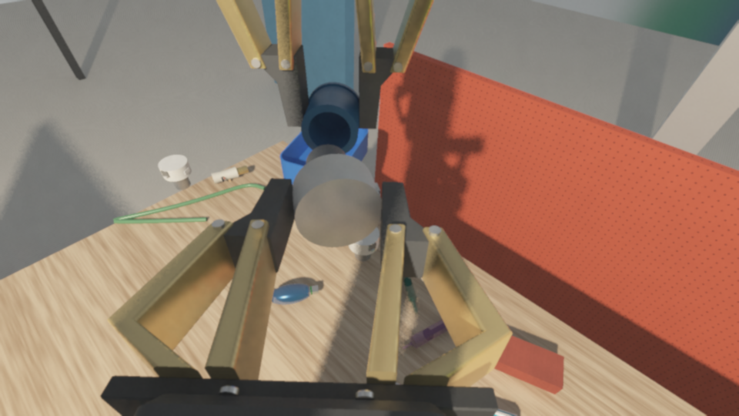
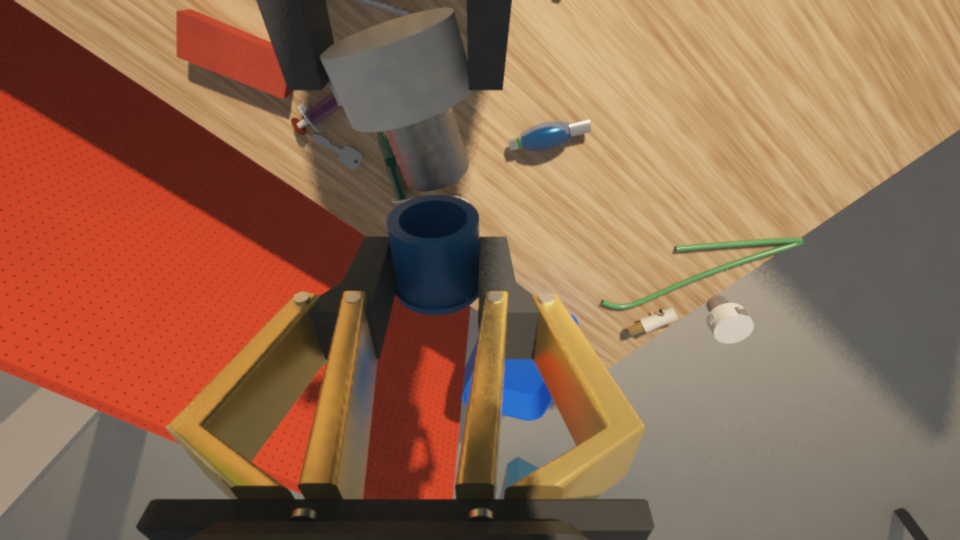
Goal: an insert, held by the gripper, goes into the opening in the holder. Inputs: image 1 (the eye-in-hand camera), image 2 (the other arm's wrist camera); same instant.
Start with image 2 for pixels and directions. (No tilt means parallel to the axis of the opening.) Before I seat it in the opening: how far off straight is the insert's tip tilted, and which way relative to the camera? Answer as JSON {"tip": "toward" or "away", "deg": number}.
{"tip": "toward", "deg": 2.3}
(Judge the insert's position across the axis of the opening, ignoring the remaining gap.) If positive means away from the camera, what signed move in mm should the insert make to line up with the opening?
-13.3 mm
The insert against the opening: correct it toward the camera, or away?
toward the camera
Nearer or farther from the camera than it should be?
farther
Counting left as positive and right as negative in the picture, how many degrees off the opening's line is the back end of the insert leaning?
14.7°
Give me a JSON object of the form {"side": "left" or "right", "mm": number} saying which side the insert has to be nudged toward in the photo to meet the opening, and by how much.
{"side": "left", "mm": 3.1}
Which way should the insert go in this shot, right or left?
It should go left.
